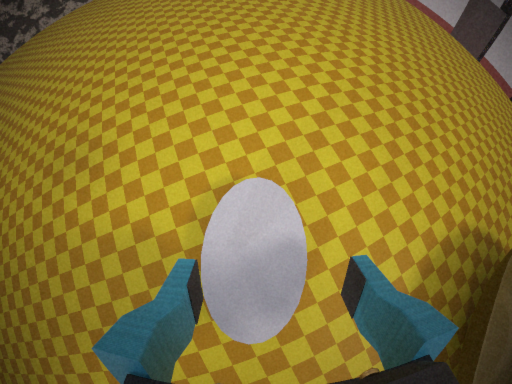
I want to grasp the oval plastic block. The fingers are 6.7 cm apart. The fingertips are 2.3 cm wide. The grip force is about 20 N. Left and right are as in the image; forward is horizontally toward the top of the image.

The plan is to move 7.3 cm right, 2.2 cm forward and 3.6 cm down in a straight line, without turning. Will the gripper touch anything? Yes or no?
Yes
